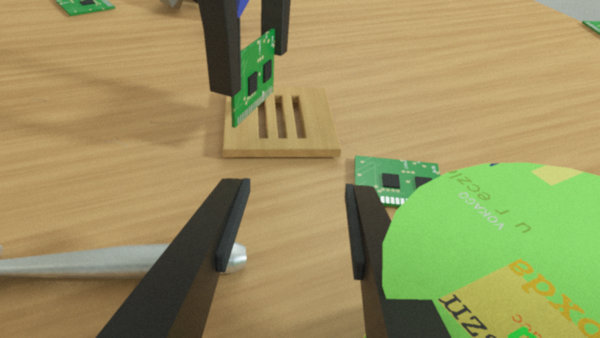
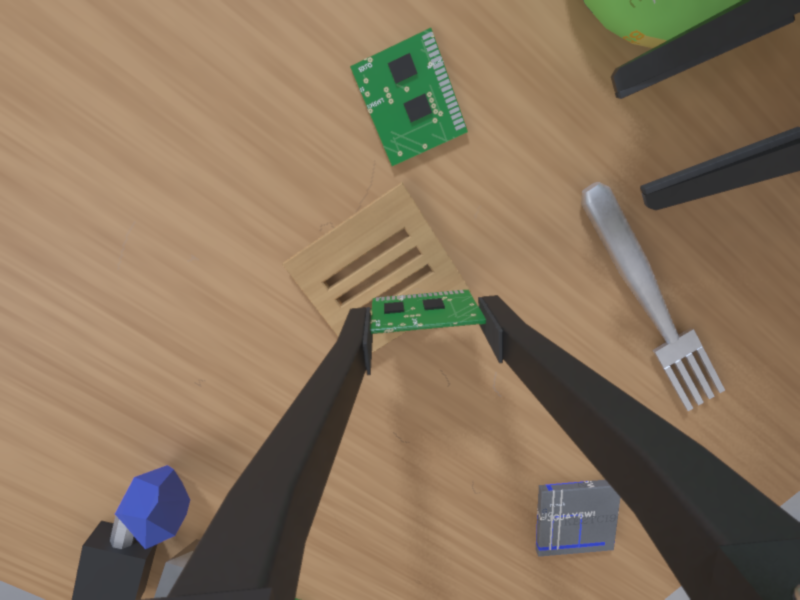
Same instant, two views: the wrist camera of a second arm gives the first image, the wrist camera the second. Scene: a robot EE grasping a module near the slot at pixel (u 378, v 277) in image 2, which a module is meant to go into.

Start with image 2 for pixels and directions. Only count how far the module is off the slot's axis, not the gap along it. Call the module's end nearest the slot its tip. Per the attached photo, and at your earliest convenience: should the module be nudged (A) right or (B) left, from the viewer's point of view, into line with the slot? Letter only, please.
B
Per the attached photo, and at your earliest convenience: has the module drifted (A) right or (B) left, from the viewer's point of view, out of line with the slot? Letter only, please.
A
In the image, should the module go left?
Yes
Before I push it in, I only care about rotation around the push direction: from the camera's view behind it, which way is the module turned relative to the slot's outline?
Clockwise
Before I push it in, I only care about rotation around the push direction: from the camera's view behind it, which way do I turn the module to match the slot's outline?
Counterclockwise
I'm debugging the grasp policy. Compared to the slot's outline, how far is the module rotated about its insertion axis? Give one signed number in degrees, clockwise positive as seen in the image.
28.3°
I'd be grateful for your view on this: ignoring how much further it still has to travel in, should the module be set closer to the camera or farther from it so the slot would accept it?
closer
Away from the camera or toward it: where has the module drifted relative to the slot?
Away from it
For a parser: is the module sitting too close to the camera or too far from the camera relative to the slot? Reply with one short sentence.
It is too far from the camera.
